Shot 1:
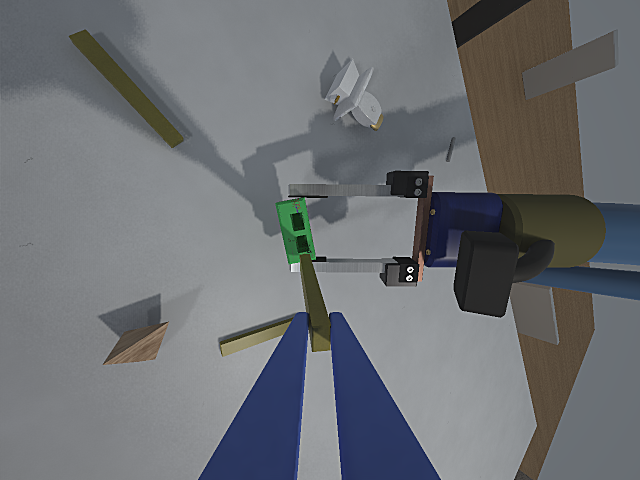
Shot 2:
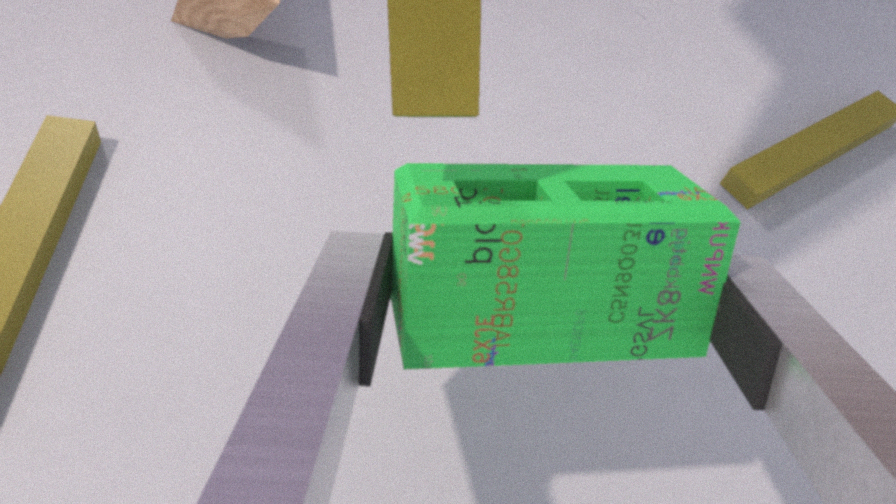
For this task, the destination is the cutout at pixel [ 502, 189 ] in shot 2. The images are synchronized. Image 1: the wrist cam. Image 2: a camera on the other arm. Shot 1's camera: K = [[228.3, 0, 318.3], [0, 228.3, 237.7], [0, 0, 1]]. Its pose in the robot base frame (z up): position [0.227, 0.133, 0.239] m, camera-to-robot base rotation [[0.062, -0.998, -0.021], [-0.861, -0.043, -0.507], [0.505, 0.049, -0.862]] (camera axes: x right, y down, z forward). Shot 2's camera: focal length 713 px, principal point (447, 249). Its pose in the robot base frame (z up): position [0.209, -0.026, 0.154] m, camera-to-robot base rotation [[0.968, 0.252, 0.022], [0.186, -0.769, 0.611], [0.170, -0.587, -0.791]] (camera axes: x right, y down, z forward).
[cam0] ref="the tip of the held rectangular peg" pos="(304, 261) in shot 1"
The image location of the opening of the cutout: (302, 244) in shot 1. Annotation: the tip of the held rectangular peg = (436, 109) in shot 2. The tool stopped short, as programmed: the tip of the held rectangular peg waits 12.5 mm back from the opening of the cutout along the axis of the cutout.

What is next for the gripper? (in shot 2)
Swing the held rectangular peg's rear end 3° to the right and 5° away from the viewer, pivoting on its tip. Twist it 10° anticlockwise, as seen from its rear end. Move the held rectangular peg 11 mm to the right and 3 mm away from the viewer. Then push it straight in.

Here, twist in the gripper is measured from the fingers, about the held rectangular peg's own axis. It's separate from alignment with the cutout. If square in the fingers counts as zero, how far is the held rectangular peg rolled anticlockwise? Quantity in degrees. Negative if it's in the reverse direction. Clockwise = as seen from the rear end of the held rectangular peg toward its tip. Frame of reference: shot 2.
0
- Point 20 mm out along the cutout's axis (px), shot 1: (301, 250)
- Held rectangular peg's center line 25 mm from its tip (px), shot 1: (307, 274)
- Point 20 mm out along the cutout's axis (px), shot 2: (515, 59)
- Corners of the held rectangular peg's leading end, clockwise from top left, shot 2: (399, 102), (474, 102), (475, 117), (396, 117)
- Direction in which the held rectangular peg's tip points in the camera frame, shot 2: [0.00, 0.86, 0.50]
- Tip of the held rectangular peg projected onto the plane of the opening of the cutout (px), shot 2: (432, 190)
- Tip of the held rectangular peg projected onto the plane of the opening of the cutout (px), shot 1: (304, 256)

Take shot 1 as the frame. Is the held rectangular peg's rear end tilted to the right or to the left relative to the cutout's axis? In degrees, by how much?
5° right
